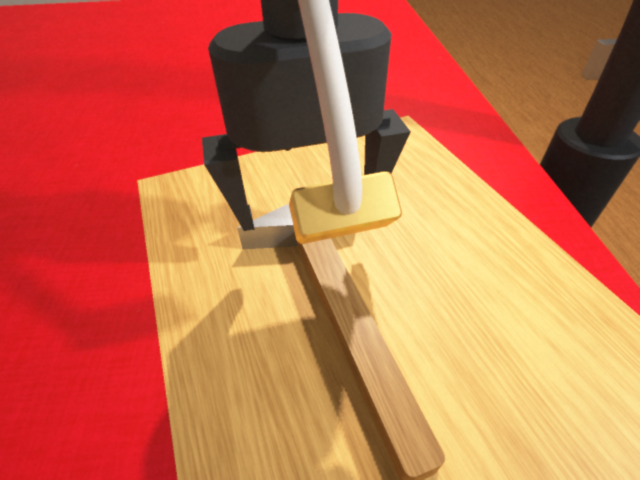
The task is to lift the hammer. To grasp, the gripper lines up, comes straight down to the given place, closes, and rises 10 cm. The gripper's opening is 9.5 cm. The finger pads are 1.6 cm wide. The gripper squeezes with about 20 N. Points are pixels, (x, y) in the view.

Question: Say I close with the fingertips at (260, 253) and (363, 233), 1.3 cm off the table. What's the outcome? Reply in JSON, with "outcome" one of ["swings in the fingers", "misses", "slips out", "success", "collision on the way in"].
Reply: {"outcome": "success"}
